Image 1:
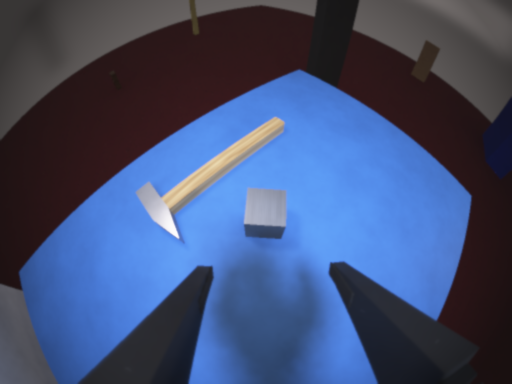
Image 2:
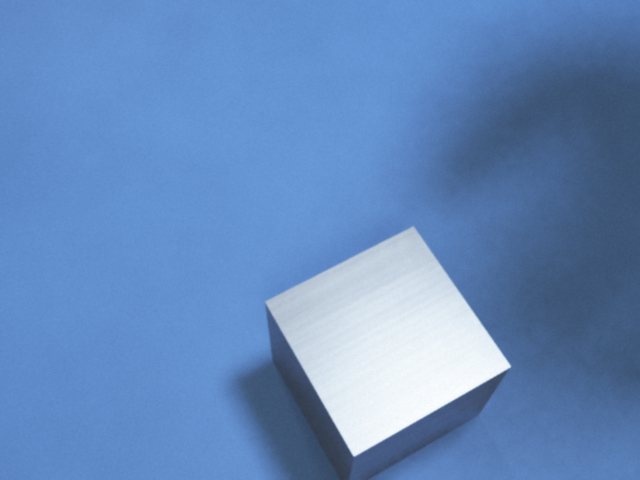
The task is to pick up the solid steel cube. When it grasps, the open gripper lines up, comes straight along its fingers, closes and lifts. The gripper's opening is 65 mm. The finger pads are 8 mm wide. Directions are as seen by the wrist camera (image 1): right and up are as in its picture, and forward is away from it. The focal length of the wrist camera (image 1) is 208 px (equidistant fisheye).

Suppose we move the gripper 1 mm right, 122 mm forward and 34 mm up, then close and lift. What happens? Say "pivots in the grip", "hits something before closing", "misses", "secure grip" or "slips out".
secure grip

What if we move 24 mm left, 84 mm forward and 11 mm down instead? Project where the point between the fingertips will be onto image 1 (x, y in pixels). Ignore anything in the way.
(240, 249)

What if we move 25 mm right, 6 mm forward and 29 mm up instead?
(315, 217)
